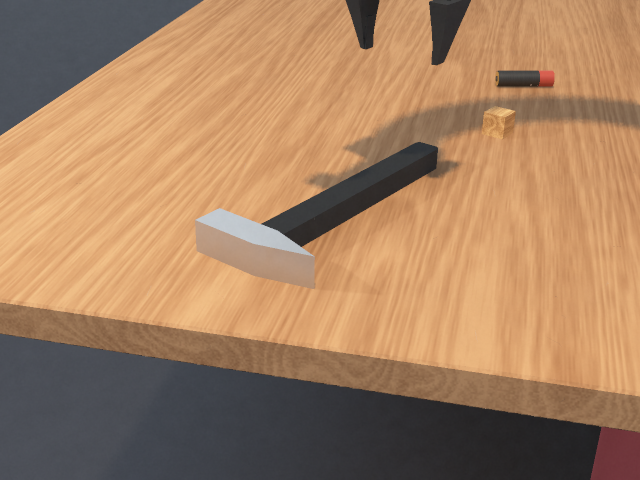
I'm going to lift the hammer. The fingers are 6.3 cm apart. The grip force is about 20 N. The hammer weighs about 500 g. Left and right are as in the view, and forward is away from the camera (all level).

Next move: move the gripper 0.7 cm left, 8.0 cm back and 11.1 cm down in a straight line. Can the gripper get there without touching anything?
No.
